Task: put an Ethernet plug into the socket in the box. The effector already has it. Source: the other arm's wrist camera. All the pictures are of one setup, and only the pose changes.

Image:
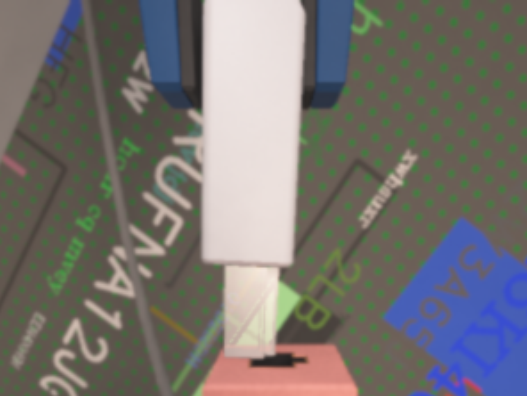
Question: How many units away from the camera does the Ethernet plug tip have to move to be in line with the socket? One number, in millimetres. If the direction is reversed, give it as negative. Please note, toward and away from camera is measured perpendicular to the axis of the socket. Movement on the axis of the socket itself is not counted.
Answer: -3.4

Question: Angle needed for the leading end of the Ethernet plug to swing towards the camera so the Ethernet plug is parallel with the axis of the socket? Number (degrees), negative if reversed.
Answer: -3

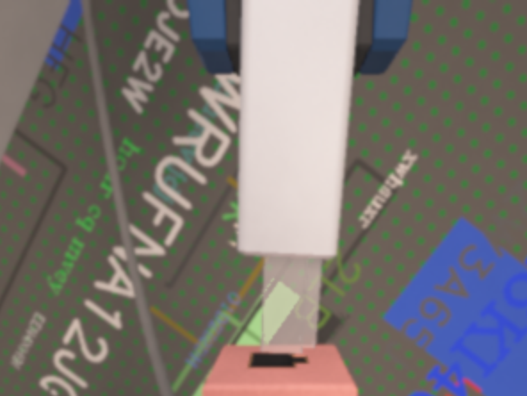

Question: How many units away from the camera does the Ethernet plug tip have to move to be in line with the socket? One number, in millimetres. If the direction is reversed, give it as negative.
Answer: 1.7

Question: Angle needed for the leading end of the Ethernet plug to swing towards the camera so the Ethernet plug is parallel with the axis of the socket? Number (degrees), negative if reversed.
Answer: 5

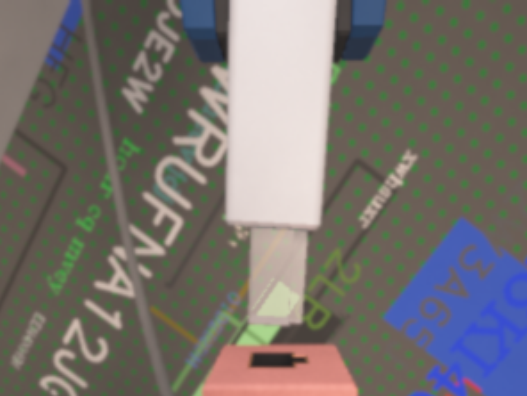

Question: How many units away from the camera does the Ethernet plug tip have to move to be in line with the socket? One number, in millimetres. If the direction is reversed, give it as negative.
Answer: -2.1

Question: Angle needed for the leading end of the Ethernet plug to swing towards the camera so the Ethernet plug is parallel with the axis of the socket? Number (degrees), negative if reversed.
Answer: 0

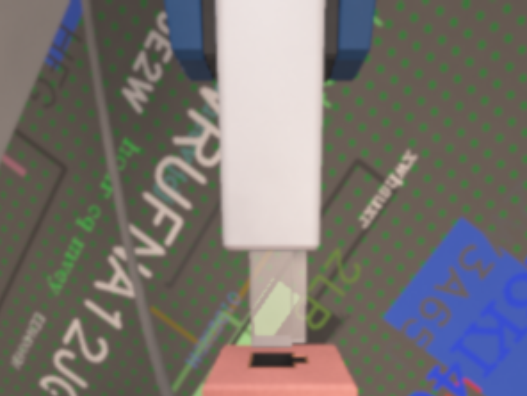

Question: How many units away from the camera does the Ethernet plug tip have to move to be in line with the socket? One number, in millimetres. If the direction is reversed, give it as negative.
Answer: 0.0

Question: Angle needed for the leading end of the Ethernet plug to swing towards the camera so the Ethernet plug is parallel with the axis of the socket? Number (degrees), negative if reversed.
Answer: 0

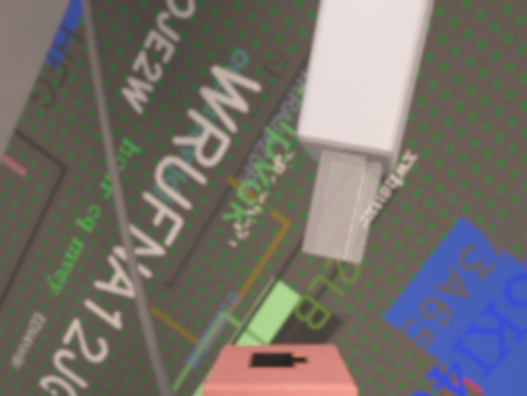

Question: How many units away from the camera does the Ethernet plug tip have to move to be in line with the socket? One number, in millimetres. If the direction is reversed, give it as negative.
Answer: -1.6

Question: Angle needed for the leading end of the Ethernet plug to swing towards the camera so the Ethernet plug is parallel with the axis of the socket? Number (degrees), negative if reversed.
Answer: -1

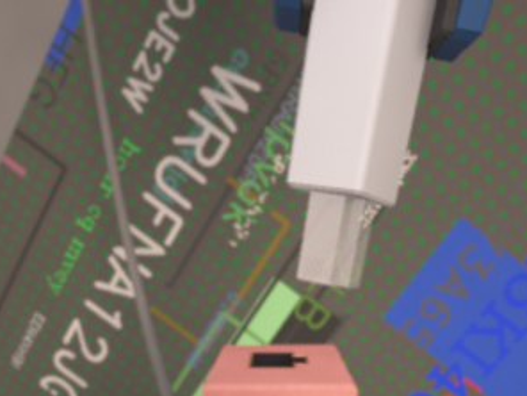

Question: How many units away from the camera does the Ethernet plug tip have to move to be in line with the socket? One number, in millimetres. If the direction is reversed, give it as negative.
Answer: -13.0

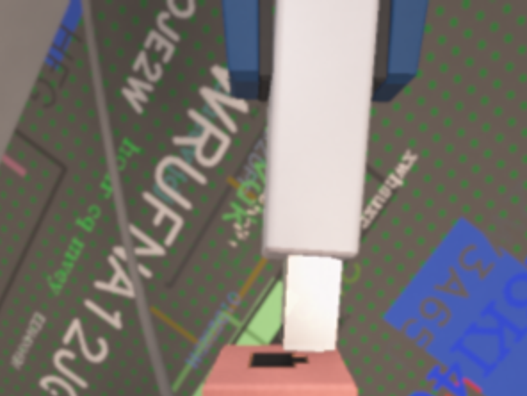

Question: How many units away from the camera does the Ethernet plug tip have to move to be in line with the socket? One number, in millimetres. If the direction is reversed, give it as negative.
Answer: -0.7

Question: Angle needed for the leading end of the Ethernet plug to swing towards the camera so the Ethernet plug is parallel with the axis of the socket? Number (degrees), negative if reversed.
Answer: -6

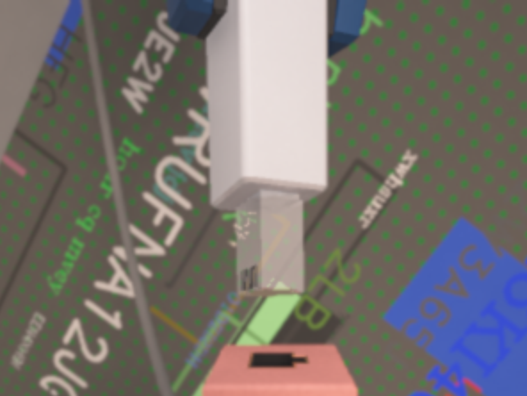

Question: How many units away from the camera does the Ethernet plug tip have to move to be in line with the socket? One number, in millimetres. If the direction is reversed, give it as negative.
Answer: -1.8

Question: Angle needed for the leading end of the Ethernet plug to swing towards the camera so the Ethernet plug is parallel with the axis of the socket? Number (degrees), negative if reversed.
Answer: -11
